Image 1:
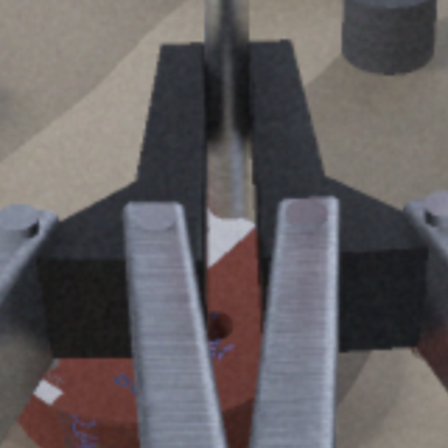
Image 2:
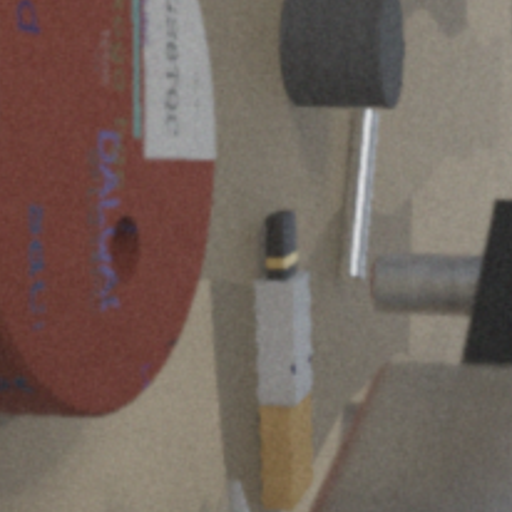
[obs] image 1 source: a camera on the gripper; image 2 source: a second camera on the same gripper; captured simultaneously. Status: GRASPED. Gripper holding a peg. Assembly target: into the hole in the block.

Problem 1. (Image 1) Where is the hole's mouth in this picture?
[212, 326]
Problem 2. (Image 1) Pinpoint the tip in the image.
[229, 208]
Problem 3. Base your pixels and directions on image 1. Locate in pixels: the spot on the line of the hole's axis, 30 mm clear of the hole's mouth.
[206, 184]
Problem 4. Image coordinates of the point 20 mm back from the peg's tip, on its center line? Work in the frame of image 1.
[228, 99]
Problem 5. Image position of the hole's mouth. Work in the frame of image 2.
[125, 249]
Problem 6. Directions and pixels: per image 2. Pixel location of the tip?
[376, 281]
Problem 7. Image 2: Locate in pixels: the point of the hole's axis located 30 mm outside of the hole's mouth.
[421, 259]
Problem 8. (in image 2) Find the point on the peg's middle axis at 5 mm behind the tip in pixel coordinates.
[425, 284]
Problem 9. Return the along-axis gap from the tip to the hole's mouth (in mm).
25.1
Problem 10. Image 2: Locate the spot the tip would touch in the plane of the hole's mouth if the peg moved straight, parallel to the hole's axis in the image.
[134, 273]
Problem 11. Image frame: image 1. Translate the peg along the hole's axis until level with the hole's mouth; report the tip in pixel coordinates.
[233, 325]
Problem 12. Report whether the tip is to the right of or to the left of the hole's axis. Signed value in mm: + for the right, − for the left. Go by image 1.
+3.3
